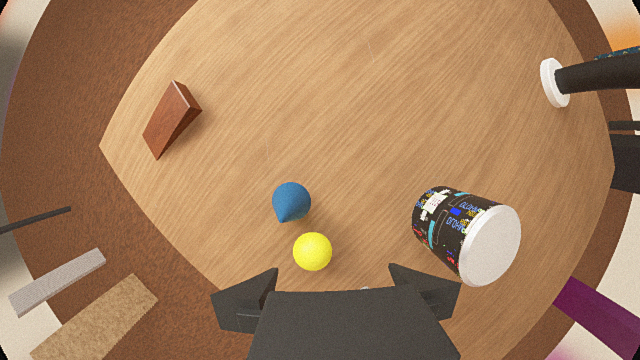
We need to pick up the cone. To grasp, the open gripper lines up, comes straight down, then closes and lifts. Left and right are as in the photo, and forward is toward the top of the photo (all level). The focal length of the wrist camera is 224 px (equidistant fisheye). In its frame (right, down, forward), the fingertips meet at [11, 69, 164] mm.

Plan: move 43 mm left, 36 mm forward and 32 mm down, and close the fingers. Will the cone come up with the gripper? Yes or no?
Yes
